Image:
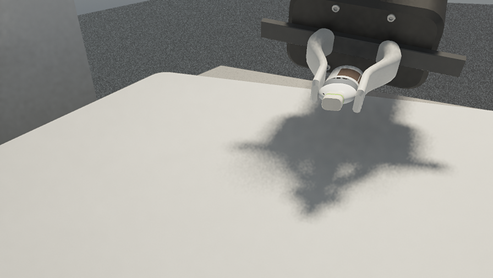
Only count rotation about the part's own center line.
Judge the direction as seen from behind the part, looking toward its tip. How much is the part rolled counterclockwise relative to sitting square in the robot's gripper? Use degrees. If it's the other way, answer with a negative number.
-9
